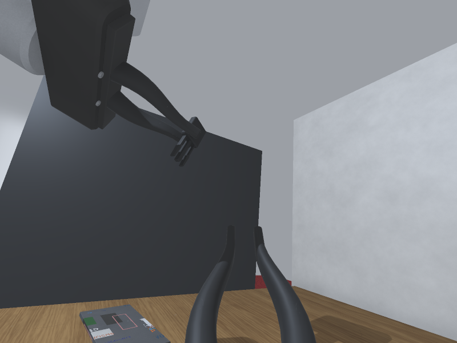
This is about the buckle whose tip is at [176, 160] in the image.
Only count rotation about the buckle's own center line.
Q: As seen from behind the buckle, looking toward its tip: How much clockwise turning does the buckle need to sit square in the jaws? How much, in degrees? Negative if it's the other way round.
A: 31
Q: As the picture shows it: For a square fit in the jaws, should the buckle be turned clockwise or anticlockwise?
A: Anticlockwise
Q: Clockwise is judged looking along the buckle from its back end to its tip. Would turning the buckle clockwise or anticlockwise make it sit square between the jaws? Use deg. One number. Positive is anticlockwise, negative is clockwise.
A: -31
